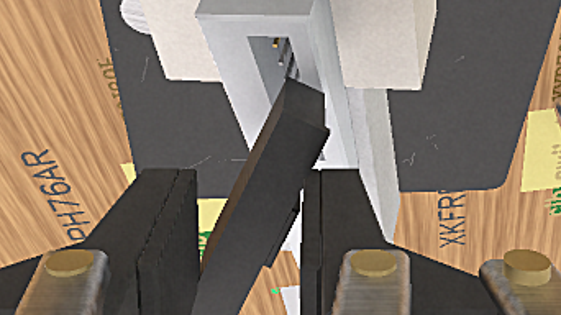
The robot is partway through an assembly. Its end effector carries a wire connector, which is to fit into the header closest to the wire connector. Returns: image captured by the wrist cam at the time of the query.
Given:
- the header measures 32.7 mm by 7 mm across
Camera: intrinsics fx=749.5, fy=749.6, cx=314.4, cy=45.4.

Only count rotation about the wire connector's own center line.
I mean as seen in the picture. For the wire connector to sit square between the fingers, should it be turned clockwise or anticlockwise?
anticlockwise
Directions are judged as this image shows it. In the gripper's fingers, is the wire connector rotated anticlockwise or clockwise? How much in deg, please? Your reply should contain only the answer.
26° clockwise
